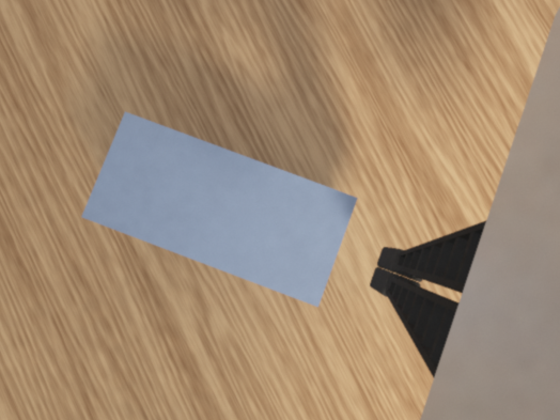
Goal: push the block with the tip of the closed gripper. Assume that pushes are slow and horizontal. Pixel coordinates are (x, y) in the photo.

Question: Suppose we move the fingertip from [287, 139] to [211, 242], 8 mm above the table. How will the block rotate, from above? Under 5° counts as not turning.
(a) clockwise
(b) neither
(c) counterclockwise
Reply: b

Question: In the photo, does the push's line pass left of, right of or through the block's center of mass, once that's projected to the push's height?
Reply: Through it

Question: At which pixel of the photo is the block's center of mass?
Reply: [229, 211]

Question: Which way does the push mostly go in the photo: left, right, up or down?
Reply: down
